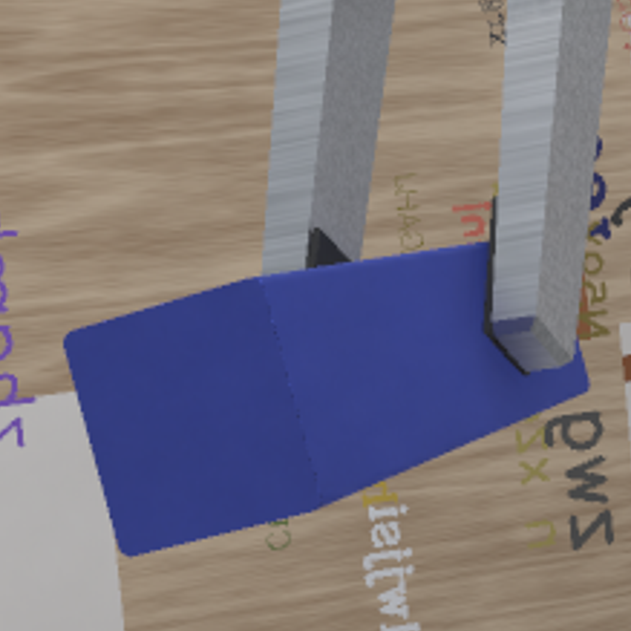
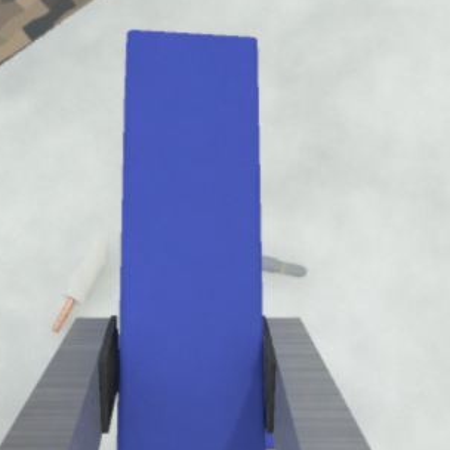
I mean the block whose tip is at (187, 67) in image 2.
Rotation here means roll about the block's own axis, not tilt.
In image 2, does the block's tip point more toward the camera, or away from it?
Away
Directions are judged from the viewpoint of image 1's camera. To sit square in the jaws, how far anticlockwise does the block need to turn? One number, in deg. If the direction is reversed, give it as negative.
-6
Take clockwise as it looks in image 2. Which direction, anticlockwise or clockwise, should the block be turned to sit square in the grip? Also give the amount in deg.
Anticlockwise, 6 degrees
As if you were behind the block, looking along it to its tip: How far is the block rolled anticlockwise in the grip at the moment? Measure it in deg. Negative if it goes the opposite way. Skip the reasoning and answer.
-6
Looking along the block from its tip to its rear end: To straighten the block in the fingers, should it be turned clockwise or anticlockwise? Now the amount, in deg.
Clockwise, 6 degrees
